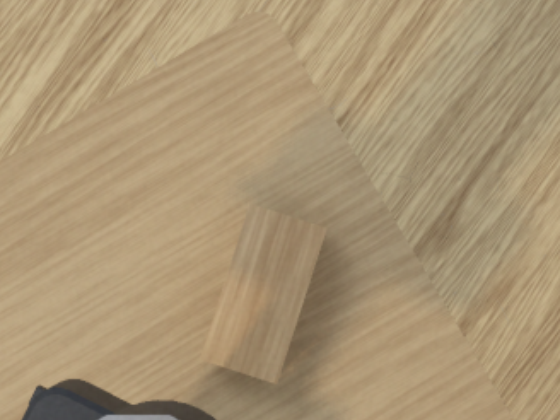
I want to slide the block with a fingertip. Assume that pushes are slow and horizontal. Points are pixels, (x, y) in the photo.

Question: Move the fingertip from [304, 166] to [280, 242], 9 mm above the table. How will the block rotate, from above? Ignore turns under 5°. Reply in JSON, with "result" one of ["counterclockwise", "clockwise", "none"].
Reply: {"result": "none"}
